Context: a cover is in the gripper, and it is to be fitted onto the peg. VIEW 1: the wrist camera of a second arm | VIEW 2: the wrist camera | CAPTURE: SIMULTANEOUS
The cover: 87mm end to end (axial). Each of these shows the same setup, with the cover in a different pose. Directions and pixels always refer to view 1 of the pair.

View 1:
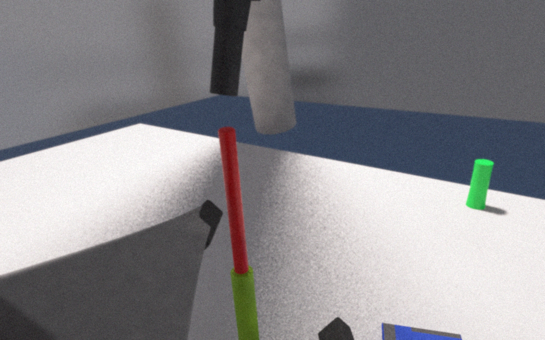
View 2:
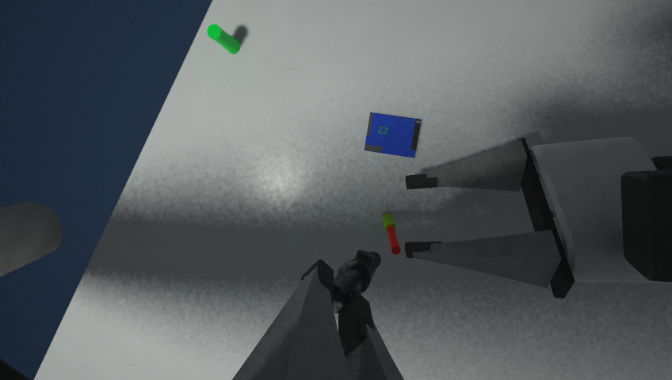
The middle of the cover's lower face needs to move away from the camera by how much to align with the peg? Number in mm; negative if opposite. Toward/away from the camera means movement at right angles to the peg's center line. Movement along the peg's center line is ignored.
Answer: -15.5

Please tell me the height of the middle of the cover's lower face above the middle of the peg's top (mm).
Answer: 8.9

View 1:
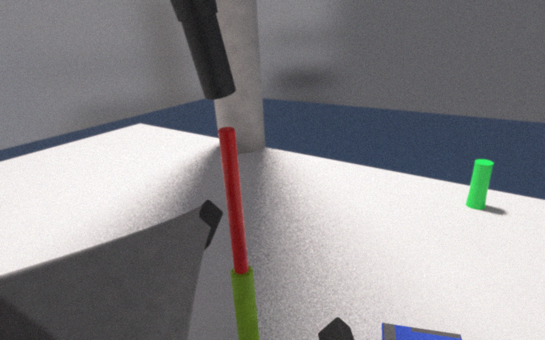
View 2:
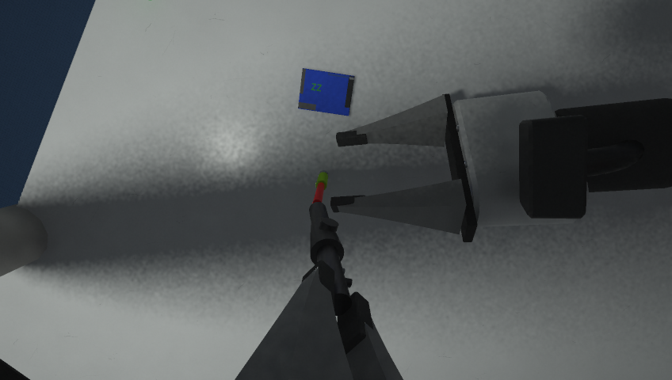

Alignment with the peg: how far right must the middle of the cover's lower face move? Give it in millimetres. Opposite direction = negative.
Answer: +0.7

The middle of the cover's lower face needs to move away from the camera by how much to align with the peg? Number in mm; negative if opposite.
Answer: +1.0

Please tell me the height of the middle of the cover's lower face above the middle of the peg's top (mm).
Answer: 12.0

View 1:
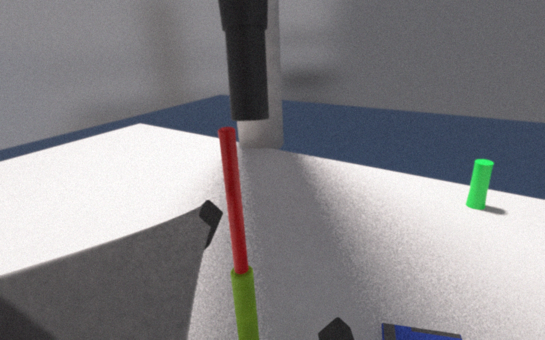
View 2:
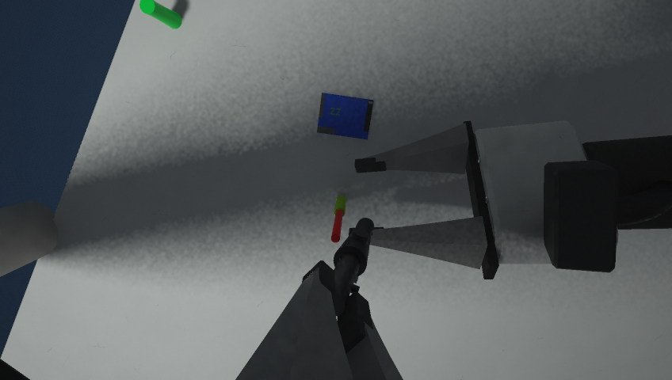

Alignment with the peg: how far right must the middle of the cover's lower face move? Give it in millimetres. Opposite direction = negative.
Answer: -7.6

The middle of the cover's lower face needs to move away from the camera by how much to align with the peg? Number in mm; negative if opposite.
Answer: +21.6

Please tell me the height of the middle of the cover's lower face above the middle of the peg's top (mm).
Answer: 7.9

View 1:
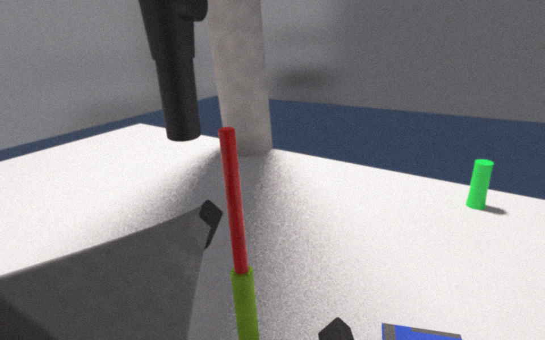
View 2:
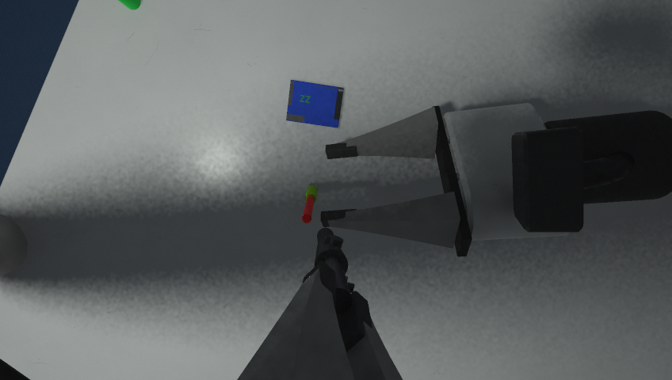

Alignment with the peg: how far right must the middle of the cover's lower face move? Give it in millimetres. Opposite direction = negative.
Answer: +13.9

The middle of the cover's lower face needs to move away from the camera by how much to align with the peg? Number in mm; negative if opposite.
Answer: +7.7

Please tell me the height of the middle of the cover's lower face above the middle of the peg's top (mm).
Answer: 1.1

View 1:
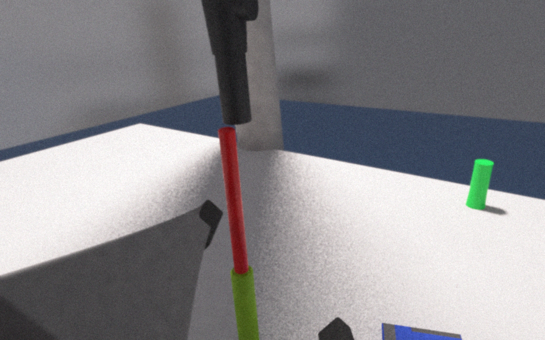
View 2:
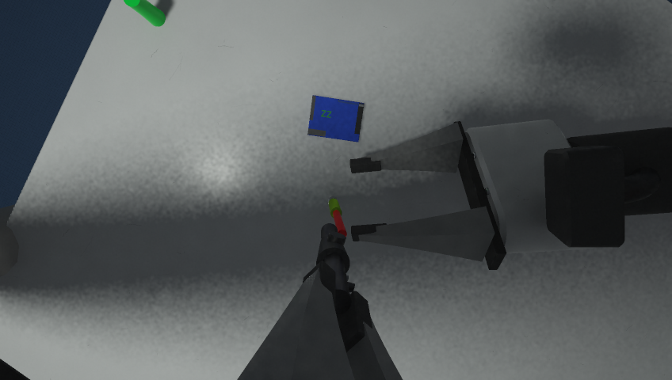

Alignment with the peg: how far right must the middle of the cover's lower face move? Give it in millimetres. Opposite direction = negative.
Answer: -4.2

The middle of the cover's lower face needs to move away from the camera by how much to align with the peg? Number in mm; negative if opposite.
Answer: -7.5

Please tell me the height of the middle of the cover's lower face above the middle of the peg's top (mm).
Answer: 0.3

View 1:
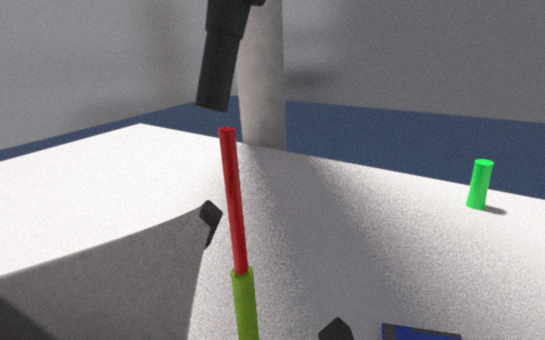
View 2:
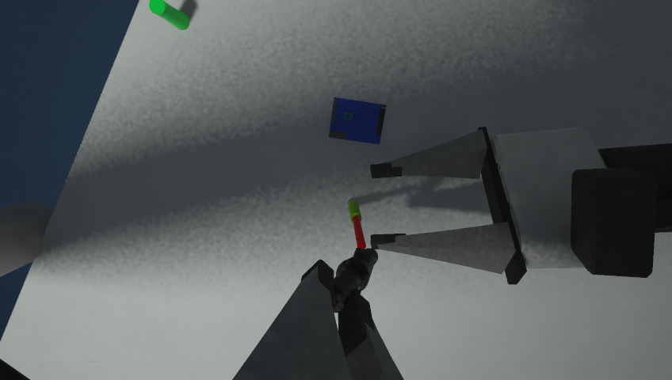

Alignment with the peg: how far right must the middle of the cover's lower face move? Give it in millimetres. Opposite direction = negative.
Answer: +4.4

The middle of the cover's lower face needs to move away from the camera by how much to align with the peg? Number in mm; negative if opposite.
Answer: +3.5

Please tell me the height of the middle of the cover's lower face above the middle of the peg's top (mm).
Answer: 7.8
